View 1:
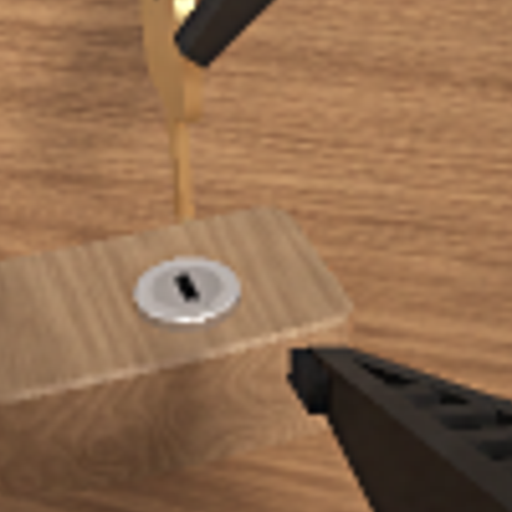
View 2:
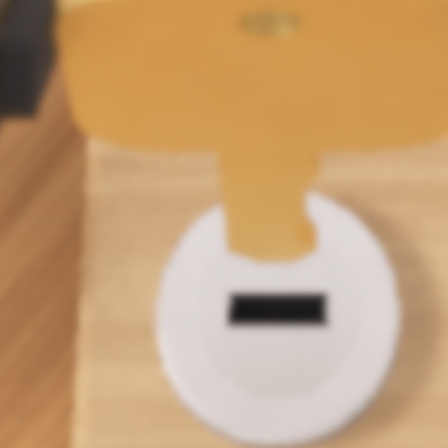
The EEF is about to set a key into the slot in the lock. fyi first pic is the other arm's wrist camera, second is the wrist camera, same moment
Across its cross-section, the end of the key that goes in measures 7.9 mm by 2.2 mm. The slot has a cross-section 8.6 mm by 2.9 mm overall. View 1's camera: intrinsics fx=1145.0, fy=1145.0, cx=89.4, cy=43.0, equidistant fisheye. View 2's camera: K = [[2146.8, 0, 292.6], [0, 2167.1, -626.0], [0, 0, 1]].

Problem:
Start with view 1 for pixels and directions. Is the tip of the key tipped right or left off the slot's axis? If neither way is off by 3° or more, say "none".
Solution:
none
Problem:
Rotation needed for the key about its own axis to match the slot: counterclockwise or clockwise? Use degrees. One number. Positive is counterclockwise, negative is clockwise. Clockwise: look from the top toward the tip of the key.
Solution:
0
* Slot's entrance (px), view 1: (186, 287)
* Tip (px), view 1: (183, 220)
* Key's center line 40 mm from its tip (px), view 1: (168, 23)
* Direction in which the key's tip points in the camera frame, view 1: [0.10, 0.91, 0.41]
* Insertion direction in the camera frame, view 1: [0.10, 0.91, 0.41]
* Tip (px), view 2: (277, 250)
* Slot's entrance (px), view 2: (278, 309)
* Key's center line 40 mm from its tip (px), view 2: (270, 39)
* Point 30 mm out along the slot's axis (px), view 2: (274, 179)
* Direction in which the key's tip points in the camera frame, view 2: [0.01, 0.64, 0.76]
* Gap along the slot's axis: 16 mm
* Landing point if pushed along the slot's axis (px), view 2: (279, 313)
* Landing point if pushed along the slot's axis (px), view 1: (188, 286)
